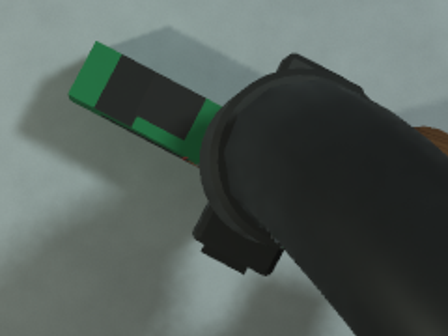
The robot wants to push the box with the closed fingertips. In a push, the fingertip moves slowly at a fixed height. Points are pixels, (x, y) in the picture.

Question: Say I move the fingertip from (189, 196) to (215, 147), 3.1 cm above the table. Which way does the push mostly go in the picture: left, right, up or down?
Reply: up

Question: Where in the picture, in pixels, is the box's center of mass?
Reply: (153, 108)

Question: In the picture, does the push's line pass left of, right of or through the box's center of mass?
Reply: Right of it

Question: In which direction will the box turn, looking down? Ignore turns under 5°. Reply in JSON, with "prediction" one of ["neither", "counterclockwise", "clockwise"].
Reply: {"prediction": "counterclockwise"}
